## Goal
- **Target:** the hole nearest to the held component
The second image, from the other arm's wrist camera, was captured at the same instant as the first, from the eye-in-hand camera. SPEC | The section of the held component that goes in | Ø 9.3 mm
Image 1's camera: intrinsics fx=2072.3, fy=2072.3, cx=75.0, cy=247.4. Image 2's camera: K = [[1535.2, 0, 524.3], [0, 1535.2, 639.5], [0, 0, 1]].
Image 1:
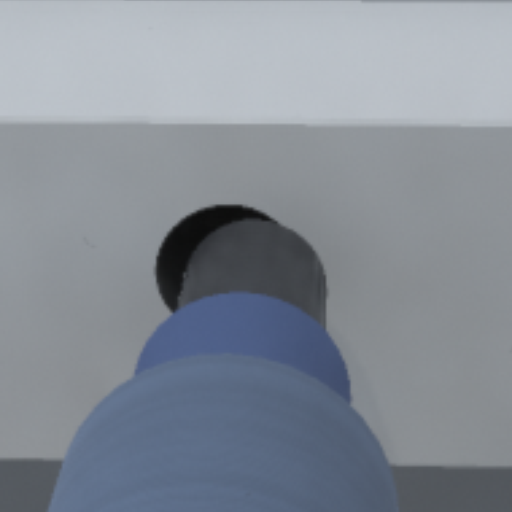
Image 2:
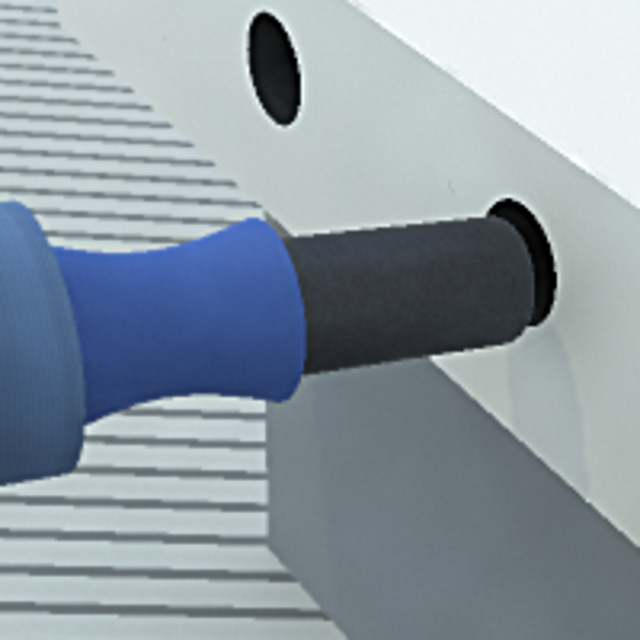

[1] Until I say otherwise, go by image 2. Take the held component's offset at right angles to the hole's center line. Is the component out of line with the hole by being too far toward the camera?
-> Yes
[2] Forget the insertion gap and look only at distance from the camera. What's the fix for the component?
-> Move it away from the camera.
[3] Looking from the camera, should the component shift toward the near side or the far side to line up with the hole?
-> Far side
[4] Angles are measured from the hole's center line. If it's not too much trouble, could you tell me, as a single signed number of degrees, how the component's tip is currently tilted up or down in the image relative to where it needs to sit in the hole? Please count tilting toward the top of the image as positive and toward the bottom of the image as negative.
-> -6.7°
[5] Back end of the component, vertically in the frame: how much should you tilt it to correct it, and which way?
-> 6.7°, down
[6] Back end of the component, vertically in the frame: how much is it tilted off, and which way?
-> 6.7°, up
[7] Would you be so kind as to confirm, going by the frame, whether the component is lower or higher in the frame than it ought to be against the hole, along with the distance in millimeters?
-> Lower, 0.9 mm
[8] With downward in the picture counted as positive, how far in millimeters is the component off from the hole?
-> +0.9 mm
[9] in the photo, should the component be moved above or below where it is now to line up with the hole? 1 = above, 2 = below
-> 1
